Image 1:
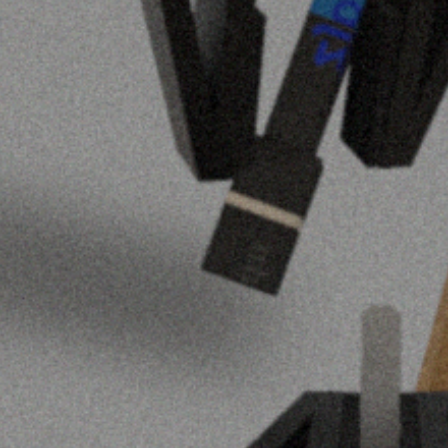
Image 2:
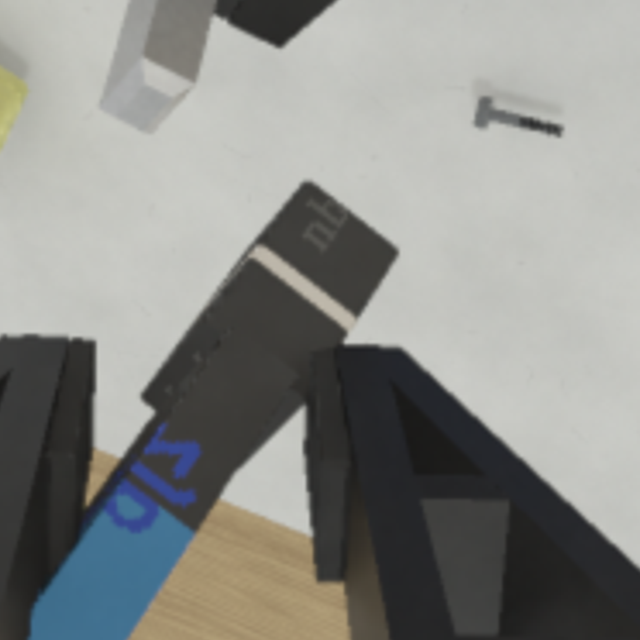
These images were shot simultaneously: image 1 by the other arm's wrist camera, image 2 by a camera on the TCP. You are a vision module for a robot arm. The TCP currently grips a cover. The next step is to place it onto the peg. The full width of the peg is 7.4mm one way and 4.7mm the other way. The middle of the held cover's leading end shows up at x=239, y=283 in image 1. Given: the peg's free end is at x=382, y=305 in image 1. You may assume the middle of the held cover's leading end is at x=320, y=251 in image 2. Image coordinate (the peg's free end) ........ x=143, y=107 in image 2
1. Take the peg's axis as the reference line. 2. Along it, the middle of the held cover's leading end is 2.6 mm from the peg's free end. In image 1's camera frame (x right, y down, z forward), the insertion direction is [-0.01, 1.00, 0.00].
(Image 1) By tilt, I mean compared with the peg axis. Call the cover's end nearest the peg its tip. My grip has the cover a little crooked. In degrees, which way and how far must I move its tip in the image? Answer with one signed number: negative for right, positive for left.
-19°
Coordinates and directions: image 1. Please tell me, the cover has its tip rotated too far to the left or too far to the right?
Too far to the left.
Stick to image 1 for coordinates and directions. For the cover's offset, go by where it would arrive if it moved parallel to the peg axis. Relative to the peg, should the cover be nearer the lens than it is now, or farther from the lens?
Nearer
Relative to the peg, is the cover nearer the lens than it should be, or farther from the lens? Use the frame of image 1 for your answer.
Farther
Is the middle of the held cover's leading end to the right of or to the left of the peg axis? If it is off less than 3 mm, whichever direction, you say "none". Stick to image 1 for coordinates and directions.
Left
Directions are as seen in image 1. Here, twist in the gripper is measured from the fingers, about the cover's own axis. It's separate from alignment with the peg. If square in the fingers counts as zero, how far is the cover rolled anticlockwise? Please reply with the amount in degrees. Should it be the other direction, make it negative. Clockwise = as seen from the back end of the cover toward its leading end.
-26
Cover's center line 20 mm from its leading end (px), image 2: x=207, y=417
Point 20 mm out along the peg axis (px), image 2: x=89, y=316
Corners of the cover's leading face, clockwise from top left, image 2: x=308, y=174, x=404, y=249, x=332, y=324, x=241, y=254
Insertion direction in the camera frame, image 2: [0.15, -0.77, 0.62]
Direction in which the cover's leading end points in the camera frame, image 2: [0.43, -0.59, 0.68]
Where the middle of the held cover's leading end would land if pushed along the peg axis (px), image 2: x=324, y=227
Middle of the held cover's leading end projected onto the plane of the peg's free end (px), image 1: x=239, y=304
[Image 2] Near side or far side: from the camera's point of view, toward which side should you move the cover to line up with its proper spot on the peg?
Near side
